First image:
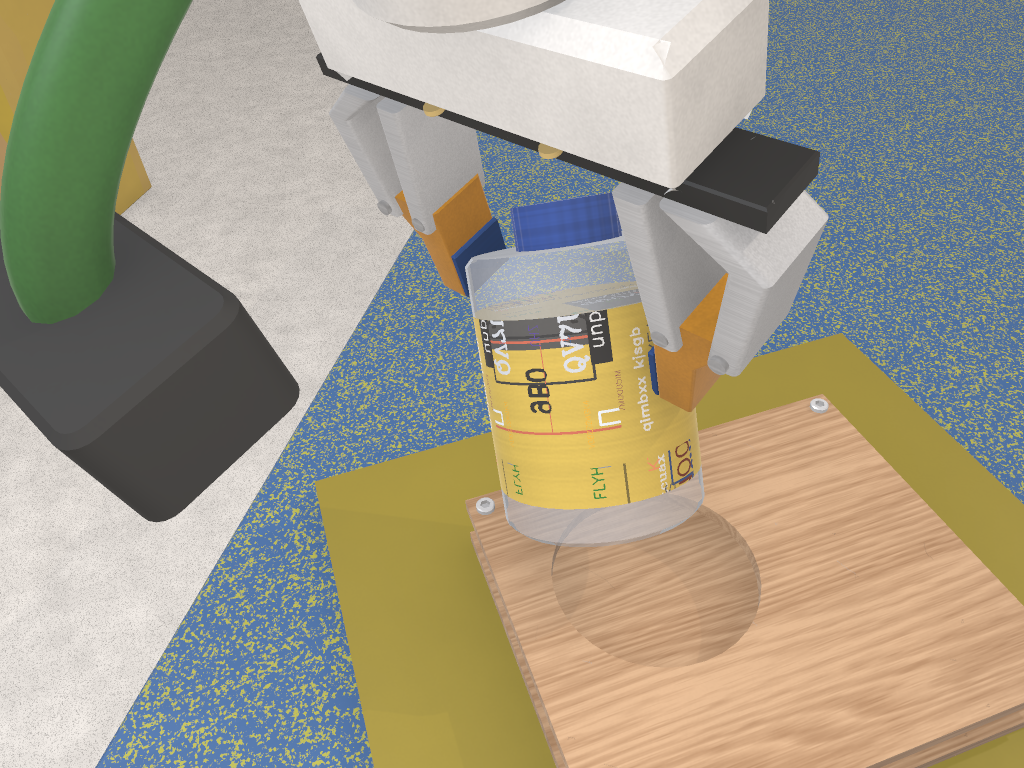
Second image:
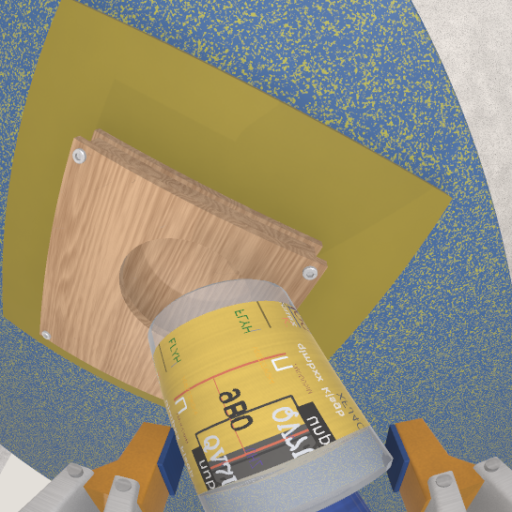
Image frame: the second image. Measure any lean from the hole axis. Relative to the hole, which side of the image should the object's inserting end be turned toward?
Right

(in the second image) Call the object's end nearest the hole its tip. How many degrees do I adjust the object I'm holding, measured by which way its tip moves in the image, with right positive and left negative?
29°

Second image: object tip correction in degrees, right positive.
29

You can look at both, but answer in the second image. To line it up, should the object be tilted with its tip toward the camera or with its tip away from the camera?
Tilt it 9° with its tip away from the camera.

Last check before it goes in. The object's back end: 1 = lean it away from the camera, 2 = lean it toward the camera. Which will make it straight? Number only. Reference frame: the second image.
2

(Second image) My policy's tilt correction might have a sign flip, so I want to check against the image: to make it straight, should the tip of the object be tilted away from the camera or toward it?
The tip should be tilted away from the camera.

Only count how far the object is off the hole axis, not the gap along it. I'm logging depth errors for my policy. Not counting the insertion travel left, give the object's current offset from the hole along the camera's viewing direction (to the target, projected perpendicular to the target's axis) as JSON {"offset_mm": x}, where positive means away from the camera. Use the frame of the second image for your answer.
{"offset_mm": -6.8}

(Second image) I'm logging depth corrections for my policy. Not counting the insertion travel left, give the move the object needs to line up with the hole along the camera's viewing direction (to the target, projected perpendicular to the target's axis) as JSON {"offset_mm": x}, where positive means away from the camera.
{"offset_mm": 6.8}

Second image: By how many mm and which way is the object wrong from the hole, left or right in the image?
18.5 mm right

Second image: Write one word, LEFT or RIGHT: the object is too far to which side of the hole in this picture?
RIGHT
